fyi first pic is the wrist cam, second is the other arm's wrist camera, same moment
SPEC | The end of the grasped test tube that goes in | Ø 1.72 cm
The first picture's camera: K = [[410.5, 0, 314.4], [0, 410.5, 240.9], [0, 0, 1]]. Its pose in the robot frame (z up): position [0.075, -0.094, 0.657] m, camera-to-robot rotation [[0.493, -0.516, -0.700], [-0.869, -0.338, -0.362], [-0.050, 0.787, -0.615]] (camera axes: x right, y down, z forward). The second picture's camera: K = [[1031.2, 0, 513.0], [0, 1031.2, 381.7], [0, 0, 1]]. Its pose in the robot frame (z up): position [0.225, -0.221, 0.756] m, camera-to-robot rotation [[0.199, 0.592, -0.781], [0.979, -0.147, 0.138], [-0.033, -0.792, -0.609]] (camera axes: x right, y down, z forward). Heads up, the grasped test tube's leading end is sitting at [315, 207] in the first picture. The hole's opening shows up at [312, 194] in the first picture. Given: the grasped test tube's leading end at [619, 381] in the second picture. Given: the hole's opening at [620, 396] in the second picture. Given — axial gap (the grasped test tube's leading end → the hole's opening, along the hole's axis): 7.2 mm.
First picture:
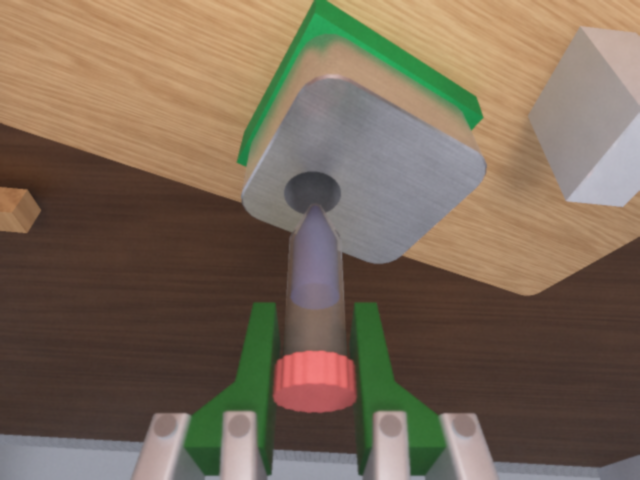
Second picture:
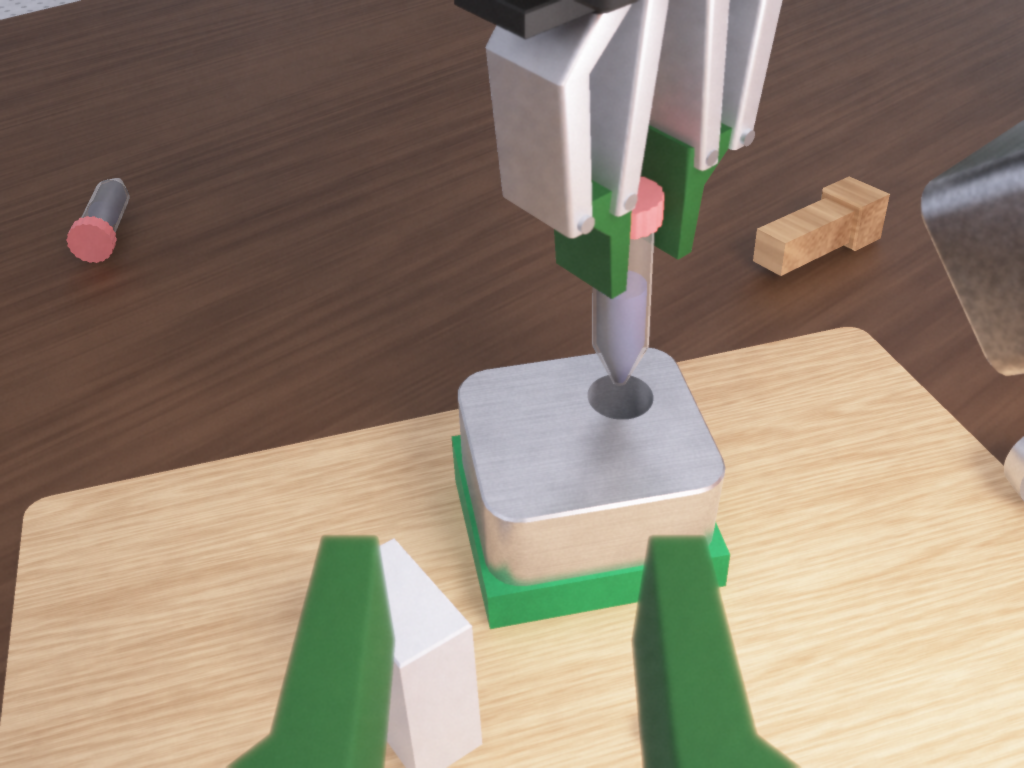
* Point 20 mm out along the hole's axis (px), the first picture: [312, 233]
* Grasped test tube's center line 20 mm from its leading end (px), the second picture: [620, 331]
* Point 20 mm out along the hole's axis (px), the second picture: [624, 349]
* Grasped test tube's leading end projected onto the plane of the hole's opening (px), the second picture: [618, 397]
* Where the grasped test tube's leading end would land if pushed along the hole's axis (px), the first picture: [315, 194]
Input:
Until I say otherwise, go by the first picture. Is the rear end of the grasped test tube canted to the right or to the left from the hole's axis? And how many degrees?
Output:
0°
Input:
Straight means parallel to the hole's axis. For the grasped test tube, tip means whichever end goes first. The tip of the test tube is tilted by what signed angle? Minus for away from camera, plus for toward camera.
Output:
+3°
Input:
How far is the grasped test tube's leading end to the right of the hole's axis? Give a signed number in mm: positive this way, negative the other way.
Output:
1
